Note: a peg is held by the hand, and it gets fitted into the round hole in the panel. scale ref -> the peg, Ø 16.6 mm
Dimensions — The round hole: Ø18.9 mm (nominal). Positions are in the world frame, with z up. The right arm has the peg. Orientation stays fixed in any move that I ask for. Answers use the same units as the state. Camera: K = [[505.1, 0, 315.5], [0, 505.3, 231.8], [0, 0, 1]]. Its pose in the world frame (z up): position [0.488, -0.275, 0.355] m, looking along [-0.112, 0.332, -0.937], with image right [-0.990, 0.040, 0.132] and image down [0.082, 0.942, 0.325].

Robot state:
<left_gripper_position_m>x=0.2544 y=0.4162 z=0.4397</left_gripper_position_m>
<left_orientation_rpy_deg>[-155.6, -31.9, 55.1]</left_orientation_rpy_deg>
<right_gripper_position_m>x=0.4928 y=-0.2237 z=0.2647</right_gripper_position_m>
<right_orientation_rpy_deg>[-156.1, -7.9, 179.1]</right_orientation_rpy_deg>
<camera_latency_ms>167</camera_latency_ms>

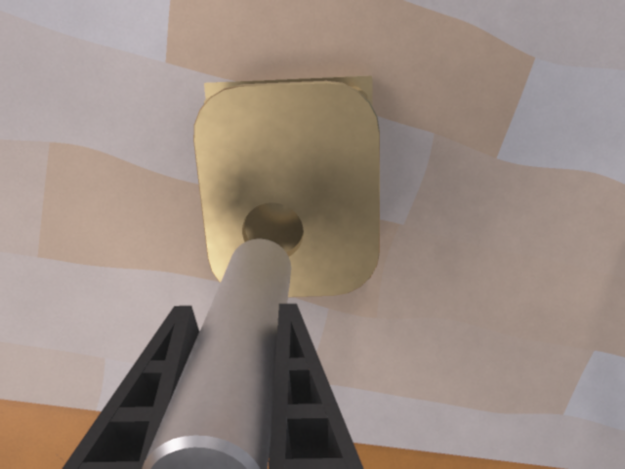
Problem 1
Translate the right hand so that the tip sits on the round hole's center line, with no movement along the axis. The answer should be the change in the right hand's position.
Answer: x=-0.0017 y=-0.0024 z=0.0002
